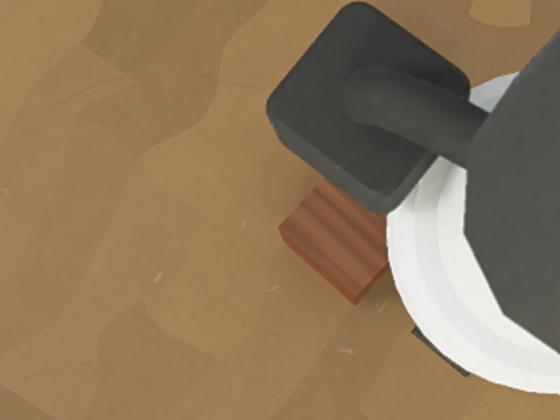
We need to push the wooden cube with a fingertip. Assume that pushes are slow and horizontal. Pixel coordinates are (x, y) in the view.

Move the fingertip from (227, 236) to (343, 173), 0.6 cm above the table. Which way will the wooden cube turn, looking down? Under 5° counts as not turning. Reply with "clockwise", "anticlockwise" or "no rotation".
clockwise
